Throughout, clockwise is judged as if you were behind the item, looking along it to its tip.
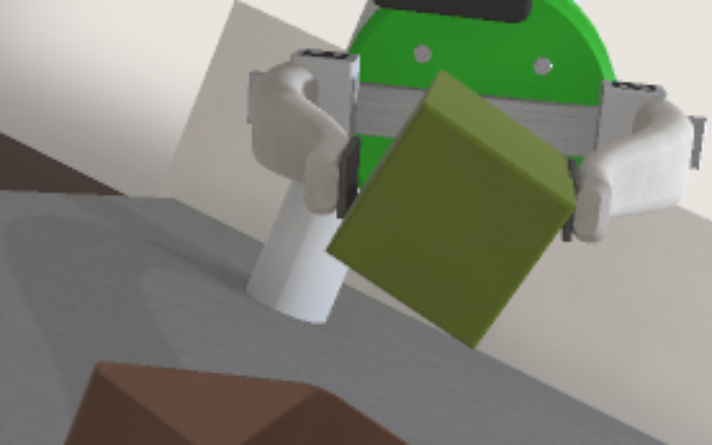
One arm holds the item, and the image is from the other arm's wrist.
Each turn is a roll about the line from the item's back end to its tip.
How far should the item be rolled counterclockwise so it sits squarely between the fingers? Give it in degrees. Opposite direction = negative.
-29.0

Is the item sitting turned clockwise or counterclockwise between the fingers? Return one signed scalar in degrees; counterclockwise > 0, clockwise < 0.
29.0
